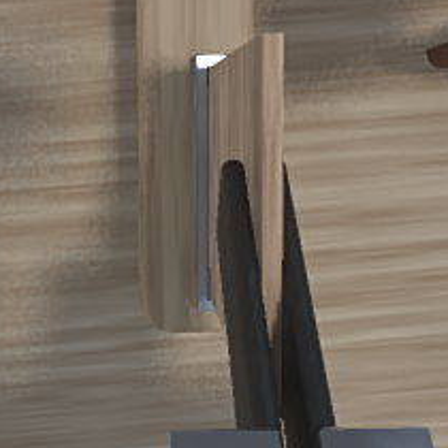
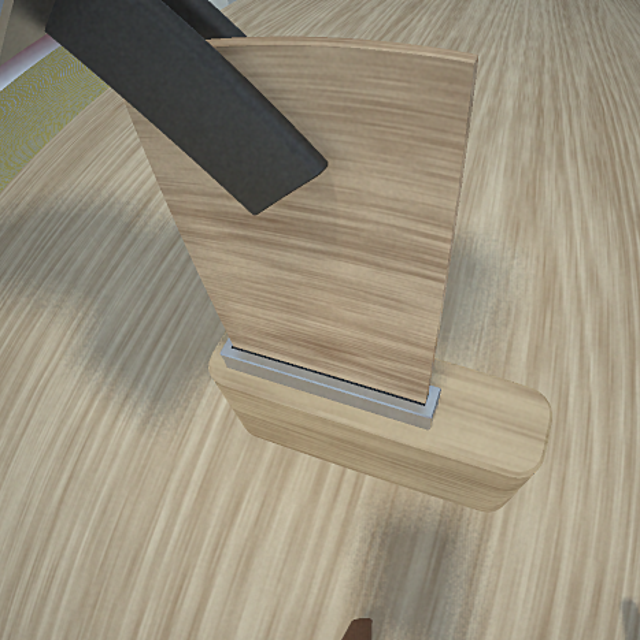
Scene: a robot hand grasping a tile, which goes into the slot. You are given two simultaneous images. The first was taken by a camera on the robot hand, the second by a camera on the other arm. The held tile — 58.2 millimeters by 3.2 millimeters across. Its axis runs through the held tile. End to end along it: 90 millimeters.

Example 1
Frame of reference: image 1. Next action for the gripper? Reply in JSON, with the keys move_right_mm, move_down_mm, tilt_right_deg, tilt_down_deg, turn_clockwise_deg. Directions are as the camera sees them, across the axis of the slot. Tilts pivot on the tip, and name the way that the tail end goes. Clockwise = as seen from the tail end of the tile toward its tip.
{"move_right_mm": 0.1, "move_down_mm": 0.3, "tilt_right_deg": 0, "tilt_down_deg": 0, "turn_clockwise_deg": 0}
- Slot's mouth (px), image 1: (215, 184)
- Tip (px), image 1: (215, 183)
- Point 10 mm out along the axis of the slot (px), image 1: (219, 188)
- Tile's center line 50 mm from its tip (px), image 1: (239, 203)
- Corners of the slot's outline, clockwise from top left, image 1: (207, 65), (223, 65), (224, 300), (208, 300)
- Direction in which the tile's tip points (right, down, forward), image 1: [-0.02, -0.11, 0.99]
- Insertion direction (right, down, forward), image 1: [-0.02, -0.11, 0.99]
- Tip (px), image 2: (325, 368)
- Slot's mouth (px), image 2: (324, 369)
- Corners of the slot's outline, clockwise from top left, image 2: (237, 337), (429, 393), (424, 406), (230, 348)
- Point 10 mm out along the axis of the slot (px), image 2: (320, 349)
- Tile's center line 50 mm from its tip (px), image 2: (297, 236)
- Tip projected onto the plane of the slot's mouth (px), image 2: (325, 368)
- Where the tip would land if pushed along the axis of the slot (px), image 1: (215, 183)
